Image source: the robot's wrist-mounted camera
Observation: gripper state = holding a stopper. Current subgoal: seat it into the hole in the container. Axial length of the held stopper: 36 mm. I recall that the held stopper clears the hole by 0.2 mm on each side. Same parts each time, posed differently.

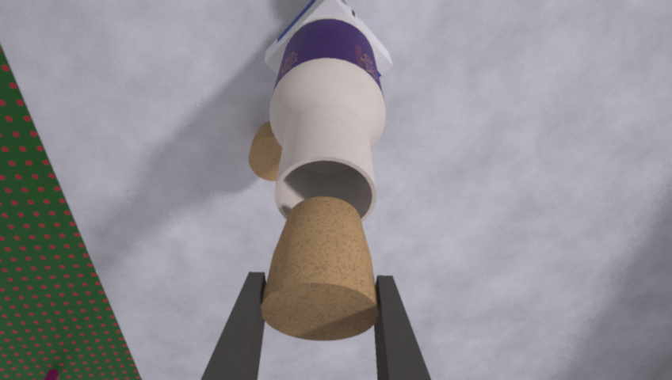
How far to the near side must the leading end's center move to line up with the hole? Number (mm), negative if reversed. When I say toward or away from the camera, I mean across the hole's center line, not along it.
8.4
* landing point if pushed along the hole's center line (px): (324, 215)
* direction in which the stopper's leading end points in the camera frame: [0.02, -0.69, 0.72]

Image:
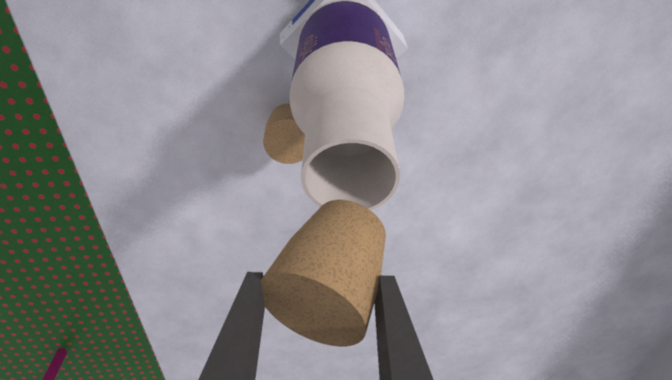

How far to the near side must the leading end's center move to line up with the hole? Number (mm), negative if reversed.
11.3
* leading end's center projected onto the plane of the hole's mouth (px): (349, 202)
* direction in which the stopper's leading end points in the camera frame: [0.36, -0.62, 0.70]

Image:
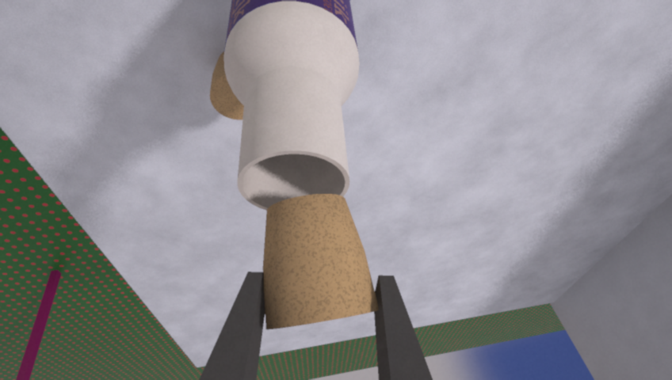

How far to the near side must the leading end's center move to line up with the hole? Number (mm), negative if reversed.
5.9
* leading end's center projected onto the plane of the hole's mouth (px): (306, 195)
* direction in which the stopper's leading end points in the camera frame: [-0.16, -0.94, 0.29]

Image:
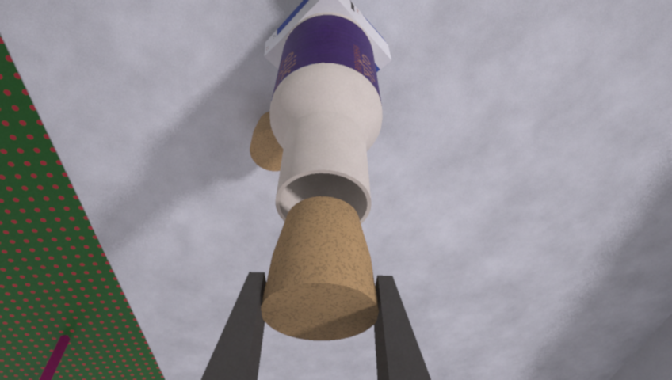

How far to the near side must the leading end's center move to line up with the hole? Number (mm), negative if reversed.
0.0
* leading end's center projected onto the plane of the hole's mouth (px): (323, 205)
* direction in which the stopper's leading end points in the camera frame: [0.01, -0.69, 0.72]

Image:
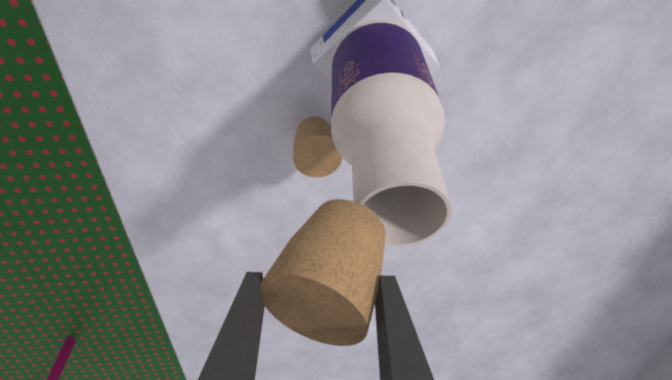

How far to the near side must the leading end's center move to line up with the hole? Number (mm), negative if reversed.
-5.2
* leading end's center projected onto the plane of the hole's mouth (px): (349, 212)
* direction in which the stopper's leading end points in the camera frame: [0.35, -0.63, 0.70]
